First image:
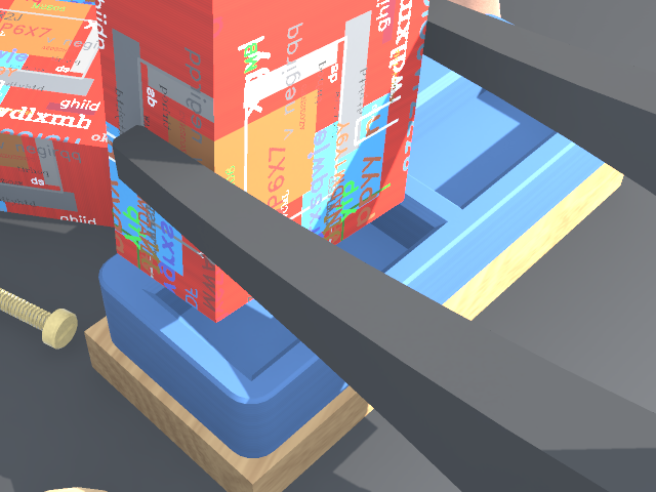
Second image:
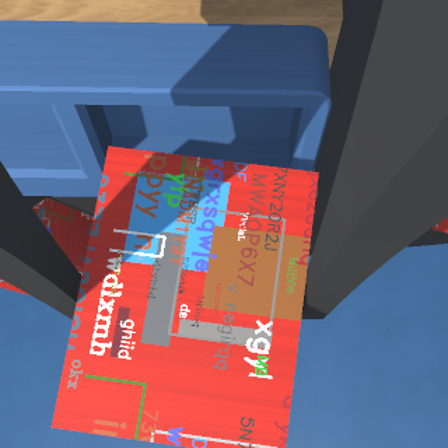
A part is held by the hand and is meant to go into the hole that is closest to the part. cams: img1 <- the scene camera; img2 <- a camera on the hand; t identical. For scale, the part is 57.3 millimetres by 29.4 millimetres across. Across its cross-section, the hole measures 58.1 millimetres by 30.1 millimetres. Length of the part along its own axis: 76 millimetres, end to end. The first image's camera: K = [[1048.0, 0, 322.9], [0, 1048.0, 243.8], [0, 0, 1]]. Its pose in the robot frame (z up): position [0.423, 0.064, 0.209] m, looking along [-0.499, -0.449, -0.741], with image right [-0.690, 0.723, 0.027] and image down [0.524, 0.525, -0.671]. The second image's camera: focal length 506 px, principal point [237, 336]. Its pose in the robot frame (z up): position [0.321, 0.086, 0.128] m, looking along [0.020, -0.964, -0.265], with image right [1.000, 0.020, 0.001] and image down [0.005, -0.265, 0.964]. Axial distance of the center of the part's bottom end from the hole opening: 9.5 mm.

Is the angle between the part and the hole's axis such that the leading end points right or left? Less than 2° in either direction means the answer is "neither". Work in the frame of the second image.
Right
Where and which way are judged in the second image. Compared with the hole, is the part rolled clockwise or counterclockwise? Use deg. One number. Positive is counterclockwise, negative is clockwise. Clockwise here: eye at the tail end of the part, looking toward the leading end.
1.2
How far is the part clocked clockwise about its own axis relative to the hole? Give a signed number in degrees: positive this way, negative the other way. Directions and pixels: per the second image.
-1.2
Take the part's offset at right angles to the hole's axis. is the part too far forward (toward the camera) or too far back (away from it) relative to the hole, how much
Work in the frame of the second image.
too far back, 4 mm
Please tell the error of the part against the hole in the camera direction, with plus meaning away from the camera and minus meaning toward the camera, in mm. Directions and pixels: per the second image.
+4 mm
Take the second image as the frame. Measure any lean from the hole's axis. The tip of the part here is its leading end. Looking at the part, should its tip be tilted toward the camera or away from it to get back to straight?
away
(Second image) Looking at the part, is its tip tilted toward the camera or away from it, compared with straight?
toward
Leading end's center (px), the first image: [266, 225]
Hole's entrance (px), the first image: [299, 253]
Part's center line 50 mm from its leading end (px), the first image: [272, 11]
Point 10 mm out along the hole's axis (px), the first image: [300, 222]
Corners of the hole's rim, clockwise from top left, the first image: [154, 288], [339, 157], [435, 221], [251, 369]
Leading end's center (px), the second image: [215, 184]
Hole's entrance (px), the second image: [197, 146]
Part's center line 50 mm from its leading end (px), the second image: [189, 348]
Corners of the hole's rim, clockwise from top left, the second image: [83, 109], [303, 112], [289, 177], [109, 175]
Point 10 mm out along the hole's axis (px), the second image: [196, 176]
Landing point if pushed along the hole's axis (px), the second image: [215, 156]
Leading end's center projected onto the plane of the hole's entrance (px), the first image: [267, 255]
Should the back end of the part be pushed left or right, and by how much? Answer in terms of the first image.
Left, 2.0°
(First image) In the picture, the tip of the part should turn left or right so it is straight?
right
